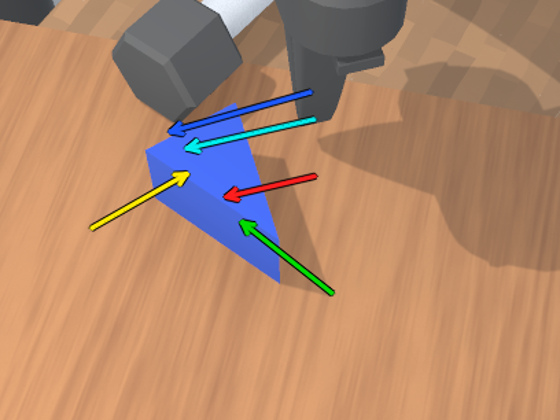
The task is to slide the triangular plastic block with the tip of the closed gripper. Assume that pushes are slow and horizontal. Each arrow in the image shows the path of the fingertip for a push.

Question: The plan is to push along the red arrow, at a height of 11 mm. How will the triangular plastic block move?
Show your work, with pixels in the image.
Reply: The push goes from [314, 176] to [226, 196].
In the image, it goes mostly left.
The center of mass is at [221, 186]. Projected to the push's height, it's at [222, 197].
The push's line passes through the center of mass.
Pushing left, through the center of mass, slides it with almost no turn.
Answer: It slides along with almost no turn.
